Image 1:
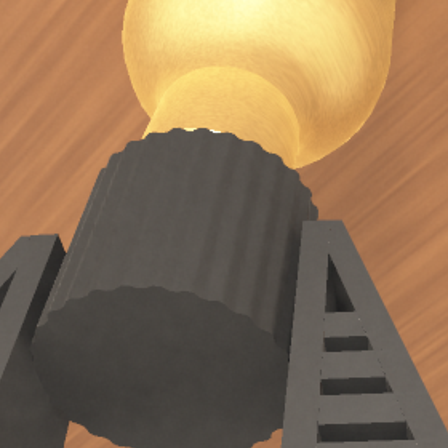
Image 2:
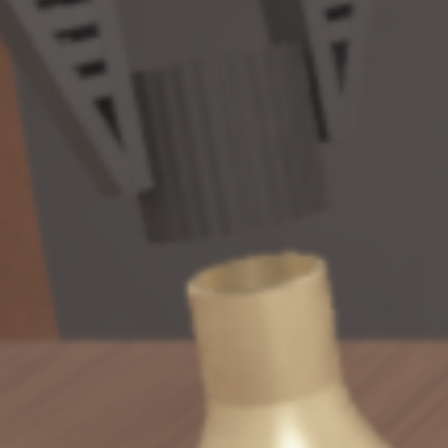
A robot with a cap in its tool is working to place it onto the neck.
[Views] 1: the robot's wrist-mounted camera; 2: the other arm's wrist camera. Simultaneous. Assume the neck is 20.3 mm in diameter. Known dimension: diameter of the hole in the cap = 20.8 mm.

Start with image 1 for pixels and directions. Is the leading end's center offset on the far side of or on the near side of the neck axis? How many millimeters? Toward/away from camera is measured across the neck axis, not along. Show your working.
Image 1: leading end at [206, 218], neck at [203, 200]
Image 2: leading end at [238, 223], neck at [256, 272]
Let g be the gap along the axis, d the offset away from image 1's camera, and s the offset to the right in image 1
s ≈ 1.1 mm
In image 1 it looks 2.0 mm out along the axis: 0.6 g + 0.8 d - 0.01 s = 2.0
In image 2 it looks 7.3 mm out along the axis: 0.97 g + 0.24 d + 0.03 s = 7.3
Solving: g = 8.4 mm, d = -3.8 mm
So: Near side, 3.8 mm

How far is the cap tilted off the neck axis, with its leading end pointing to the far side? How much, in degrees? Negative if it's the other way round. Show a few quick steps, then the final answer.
If it were straight, the cap would be seen about 38° from end-on
It's seen about 44° from end-on
Its back end leans 44 - 38 = 6° to the far side, so its leading end points to the near side
So: -6

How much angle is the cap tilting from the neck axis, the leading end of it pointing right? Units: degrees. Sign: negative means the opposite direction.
-3
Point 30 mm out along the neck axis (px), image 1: [144, 368]
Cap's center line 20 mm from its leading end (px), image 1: [172, 350]
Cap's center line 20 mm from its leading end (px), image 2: [213, 84]
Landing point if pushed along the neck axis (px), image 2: [246, 280]
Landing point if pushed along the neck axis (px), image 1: [219, 178]
